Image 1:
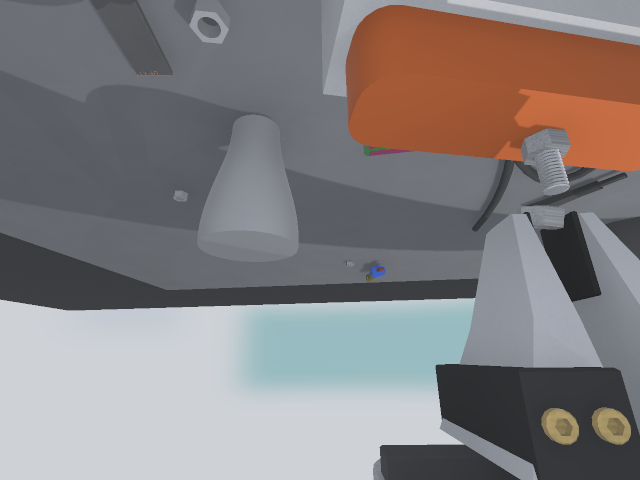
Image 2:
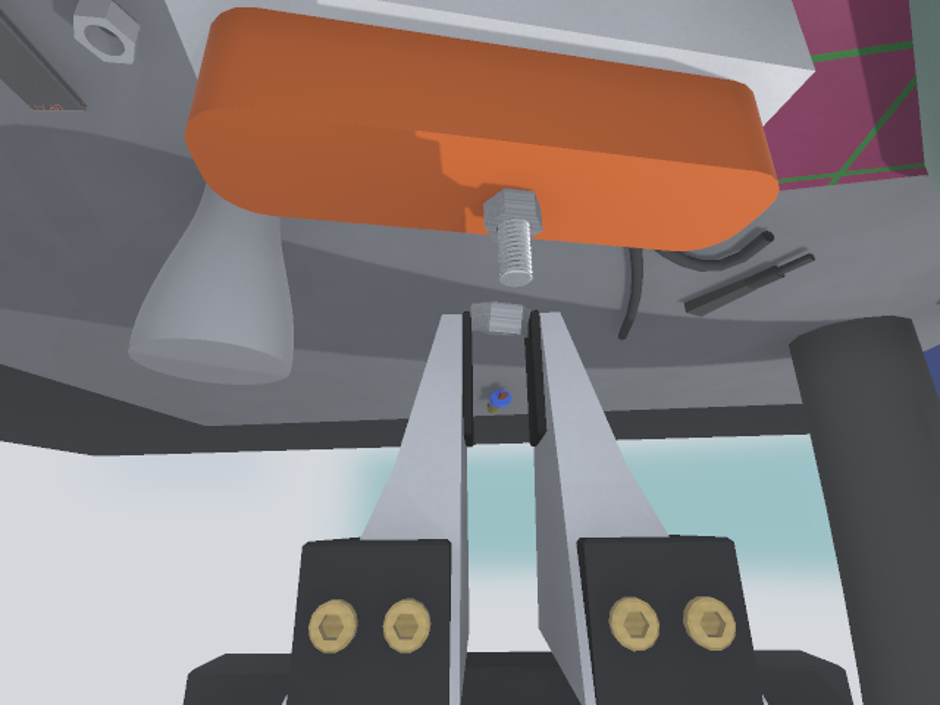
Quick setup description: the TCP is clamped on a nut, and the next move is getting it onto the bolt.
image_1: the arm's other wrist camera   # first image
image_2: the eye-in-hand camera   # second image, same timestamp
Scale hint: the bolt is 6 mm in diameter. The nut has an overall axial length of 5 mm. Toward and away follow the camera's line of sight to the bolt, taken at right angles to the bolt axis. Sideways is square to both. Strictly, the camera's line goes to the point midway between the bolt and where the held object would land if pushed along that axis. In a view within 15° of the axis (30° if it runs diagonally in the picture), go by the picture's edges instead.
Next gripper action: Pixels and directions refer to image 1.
Swing the nut's back end 16 degrees to the right and 11 degrees nearer to the camera, pivoting on its leading end. Shift the nut 4.4 mm to the right and 1.7 mm nearer to the camera. Then guide it straight on.
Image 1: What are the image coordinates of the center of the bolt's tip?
[556, 190]
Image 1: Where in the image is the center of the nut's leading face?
[539, 208]
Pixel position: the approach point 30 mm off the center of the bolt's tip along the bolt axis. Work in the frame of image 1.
[590, 307]
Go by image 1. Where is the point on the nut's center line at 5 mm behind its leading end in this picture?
[538, 226]
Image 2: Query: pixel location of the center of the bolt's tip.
[516, 279]
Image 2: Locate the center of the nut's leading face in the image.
[501, 305]
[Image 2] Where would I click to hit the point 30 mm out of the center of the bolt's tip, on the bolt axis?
[524, 452]
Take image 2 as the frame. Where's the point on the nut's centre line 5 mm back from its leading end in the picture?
[498, 333]
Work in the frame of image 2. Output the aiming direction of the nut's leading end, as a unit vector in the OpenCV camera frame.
[0.09, -1.00, 0.02]
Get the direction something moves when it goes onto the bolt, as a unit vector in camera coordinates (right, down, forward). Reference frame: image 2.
[-0.01, -0.94, 0.34]
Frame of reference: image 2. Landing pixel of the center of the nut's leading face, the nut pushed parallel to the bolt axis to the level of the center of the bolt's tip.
[500, 290]
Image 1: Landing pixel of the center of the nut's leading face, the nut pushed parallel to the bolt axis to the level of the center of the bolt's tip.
[537, 197]
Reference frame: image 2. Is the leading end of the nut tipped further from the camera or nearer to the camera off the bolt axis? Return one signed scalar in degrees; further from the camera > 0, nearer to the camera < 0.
-18
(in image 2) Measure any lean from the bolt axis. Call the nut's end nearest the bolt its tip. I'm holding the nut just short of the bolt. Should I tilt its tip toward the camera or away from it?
Away from the camera.
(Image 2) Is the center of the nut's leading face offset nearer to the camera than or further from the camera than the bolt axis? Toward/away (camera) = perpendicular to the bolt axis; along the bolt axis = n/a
Further
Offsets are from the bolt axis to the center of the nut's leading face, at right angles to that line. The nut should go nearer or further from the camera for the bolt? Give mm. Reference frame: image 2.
Nearer, 3.9 mm.
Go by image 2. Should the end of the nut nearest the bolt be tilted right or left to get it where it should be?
left
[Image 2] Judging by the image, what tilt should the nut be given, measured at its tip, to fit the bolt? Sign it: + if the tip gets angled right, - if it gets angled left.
-7°
